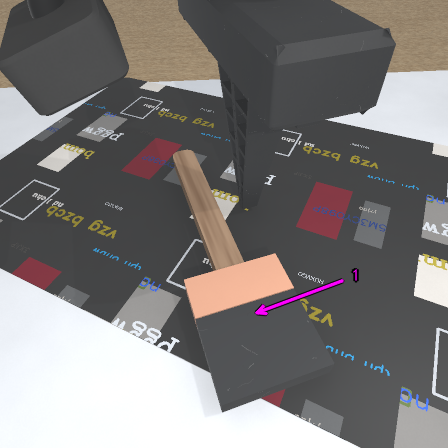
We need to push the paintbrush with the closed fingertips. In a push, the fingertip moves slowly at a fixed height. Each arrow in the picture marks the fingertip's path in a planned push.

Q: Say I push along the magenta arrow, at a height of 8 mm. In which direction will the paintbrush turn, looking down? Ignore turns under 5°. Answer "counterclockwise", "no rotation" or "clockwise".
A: clockwise

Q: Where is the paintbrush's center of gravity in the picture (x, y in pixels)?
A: (229, 270)
